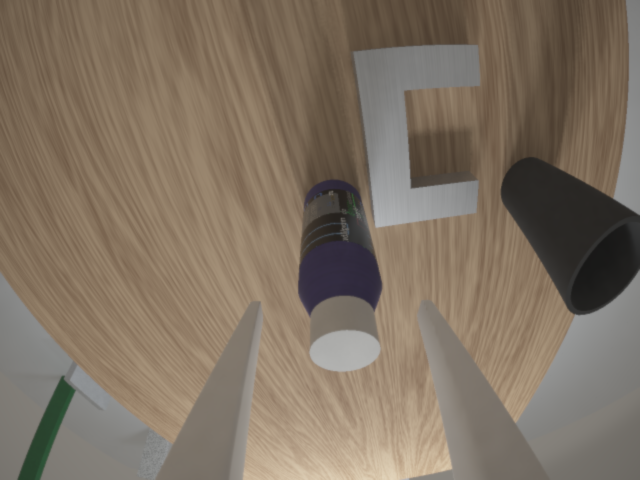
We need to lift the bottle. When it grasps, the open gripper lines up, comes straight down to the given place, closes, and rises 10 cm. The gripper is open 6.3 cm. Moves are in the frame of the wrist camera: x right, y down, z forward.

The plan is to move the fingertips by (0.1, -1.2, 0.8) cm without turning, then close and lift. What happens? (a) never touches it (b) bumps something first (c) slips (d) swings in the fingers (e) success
c
